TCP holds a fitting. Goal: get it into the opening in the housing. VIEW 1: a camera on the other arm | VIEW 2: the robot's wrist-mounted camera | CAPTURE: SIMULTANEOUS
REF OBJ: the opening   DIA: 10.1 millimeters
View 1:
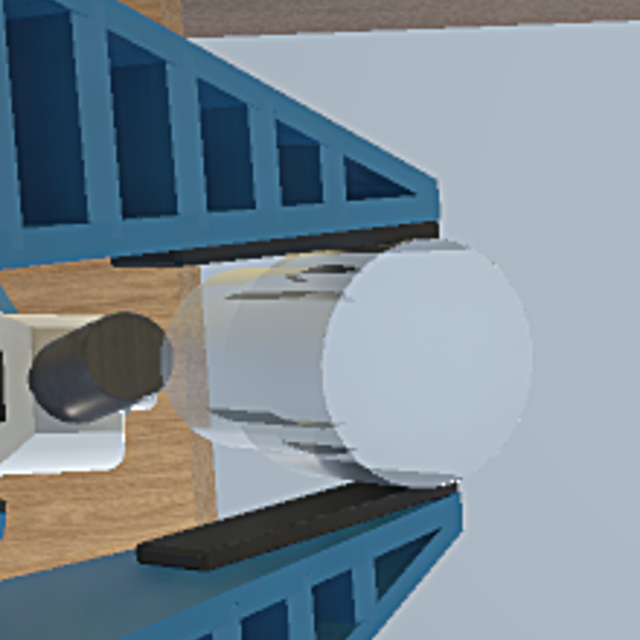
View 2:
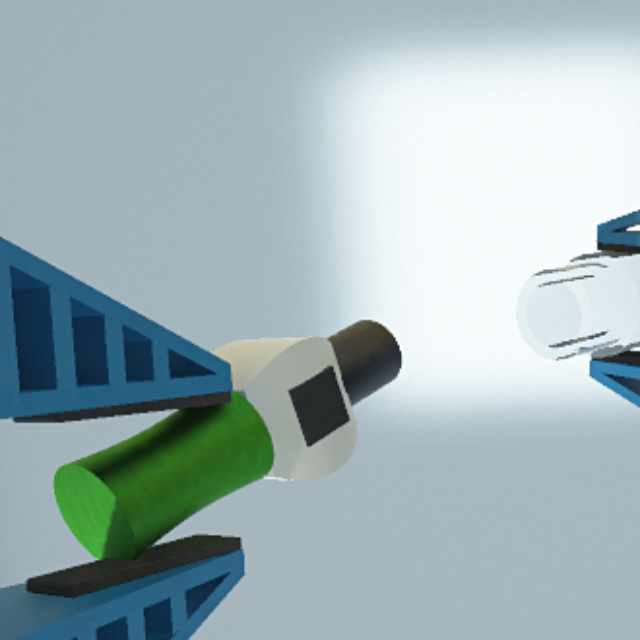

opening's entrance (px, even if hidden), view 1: [249, 357]
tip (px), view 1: [130, 355]
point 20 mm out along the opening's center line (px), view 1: [127, 353]
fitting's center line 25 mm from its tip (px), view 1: [14, 407]
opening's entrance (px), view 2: [553, 315]
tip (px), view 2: [376, 350]
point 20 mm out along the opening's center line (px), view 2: [473, 332]
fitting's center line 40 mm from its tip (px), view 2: [123, 499]
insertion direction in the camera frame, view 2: [0.57, -0.19, 0.80]
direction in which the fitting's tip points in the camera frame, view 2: [0.52, -0.41, 0.75]
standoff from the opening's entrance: 32.6 mm
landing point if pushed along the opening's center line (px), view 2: [520, 319]
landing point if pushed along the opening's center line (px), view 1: [321, 362]
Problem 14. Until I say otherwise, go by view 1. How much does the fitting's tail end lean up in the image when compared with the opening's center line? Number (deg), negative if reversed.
-13
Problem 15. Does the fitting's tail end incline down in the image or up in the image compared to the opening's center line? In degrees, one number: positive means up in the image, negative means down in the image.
-13
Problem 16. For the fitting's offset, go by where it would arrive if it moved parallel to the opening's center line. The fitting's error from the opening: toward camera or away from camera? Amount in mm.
Away from camera, 6.3 mm.
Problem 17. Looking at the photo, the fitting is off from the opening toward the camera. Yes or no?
No
